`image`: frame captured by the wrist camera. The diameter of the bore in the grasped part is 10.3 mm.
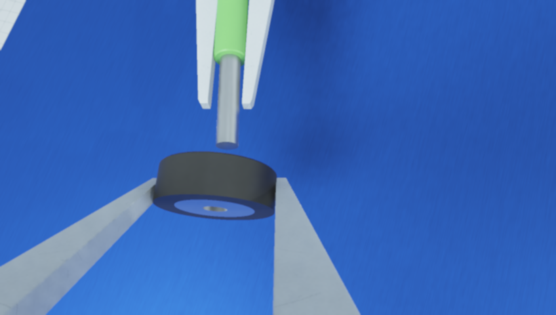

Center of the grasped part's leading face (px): [219, 170]
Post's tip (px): [227, 145]
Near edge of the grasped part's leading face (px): [219, 151]
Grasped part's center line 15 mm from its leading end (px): [215, 204]
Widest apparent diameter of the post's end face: 23 px
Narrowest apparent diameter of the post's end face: 8 px
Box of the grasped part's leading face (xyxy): [159, 150, 276, 186]
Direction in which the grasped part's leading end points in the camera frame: [0.06, -0.94, 0.33]
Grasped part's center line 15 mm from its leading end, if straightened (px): [217, 204]
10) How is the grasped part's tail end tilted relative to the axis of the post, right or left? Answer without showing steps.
Left
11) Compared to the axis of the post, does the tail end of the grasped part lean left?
Yes
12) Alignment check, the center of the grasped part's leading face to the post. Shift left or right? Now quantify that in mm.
Right, 3 mm
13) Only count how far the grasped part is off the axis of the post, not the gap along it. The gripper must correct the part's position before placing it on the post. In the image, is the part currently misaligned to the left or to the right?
To the left
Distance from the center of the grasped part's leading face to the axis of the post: 5 mm
